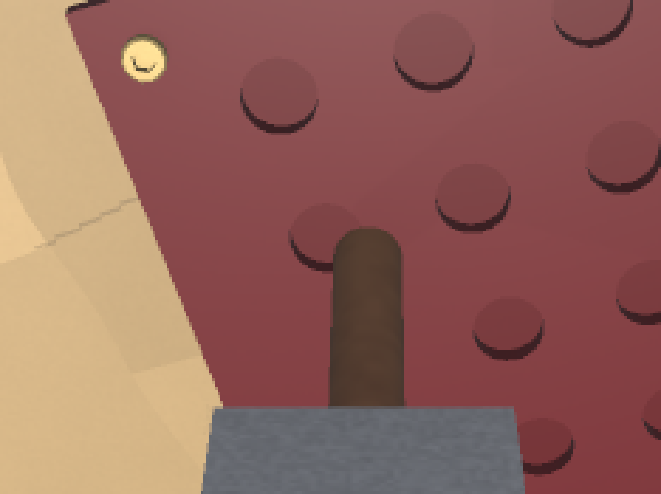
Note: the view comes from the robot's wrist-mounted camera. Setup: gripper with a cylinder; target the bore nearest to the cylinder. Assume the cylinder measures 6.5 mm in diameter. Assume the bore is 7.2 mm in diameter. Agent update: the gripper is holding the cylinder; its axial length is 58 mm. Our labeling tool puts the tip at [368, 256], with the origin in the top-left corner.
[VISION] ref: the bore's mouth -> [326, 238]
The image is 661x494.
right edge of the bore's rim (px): [363, 239]
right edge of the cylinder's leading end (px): [402, 257]
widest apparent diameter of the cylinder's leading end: 68 px
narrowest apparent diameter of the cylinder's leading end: 58 px
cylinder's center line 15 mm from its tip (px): [367, 351]
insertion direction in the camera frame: [-0.01, -0.61, 0.79]
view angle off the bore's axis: 26°
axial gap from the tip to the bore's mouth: 4 mm
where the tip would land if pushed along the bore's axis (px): [368, 238]
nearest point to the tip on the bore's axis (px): [325, 256]
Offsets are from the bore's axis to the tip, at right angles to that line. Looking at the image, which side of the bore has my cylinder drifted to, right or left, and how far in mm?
Right, 4 mm
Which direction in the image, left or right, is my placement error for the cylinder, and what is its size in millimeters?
Right, 4 mm
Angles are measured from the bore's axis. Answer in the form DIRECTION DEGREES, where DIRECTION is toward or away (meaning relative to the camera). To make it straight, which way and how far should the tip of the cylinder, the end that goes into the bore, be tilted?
away 7
